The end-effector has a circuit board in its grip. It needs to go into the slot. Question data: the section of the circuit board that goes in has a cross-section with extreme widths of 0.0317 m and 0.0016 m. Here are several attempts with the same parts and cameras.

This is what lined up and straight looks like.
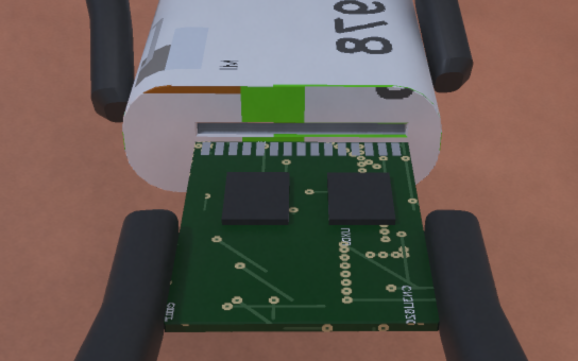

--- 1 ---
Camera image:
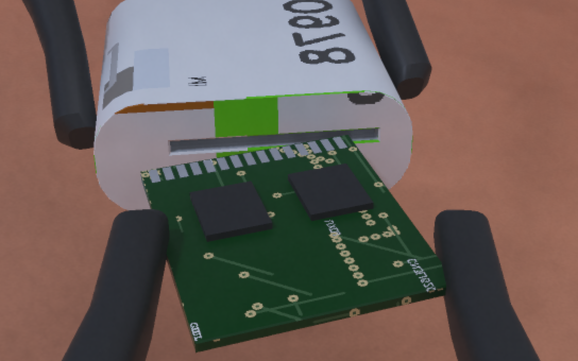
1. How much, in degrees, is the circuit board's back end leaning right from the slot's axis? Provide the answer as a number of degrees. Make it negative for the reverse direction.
9

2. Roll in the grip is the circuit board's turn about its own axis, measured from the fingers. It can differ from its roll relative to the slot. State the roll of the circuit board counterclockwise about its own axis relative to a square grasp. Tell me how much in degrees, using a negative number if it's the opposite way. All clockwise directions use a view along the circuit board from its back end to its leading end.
2

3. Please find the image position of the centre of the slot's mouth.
(276, 141)

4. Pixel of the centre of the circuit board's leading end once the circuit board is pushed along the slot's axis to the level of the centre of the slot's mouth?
(244, 142)

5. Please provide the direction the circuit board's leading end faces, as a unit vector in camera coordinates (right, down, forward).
[-0.32, -0.48, 0.82]

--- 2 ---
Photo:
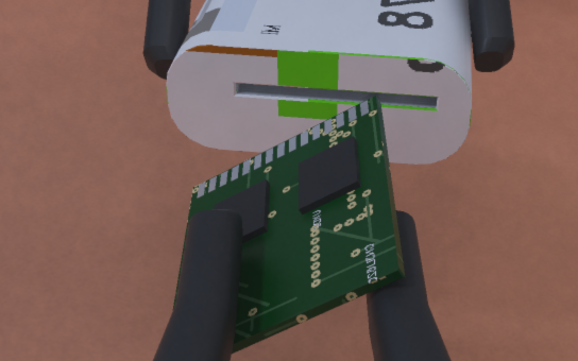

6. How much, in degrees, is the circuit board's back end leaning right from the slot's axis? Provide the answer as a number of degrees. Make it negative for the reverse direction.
8

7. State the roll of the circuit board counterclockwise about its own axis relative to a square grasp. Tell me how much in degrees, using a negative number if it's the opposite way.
31

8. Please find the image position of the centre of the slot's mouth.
(335, 96)

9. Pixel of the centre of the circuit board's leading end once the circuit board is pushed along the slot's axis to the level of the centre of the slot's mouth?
(296, 103)

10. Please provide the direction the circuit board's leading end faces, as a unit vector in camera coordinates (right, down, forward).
[-0.03, -0.55, 0.83]

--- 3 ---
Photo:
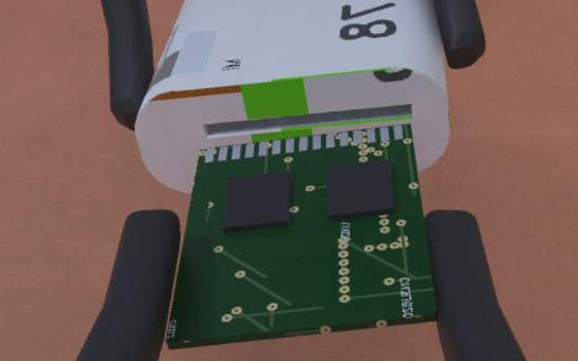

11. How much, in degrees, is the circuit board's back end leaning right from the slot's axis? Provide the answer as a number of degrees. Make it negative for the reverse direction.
3

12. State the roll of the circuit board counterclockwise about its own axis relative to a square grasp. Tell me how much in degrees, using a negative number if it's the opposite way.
9

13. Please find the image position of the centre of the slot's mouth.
(307, 121)

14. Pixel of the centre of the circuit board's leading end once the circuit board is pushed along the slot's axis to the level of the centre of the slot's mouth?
(307, 120)

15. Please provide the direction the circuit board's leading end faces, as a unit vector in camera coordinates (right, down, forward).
[-0.01, -0.59, 0.81]
